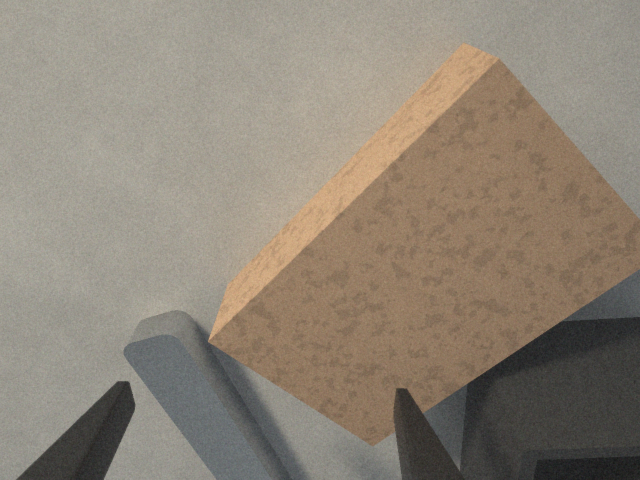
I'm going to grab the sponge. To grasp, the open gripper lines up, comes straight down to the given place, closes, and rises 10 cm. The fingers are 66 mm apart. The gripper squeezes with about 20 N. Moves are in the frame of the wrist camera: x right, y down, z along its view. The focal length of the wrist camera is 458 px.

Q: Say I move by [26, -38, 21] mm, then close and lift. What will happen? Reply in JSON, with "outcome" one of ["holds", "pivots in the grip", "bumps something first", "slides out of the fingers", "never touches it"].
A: {"outcome": "bumps something first"}

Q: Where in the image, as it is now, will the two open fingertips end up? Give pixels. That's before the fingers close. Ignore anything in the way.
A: [249, 241] and [471, 246]

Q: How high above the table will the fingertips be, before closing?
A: 8 mm

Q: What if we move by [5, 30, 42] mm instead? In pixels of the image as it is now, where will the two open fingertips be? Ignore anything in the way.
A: [197, 440] and [389, 445]

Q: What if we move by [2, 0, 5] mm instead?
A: [149, 387] and [400, 393]
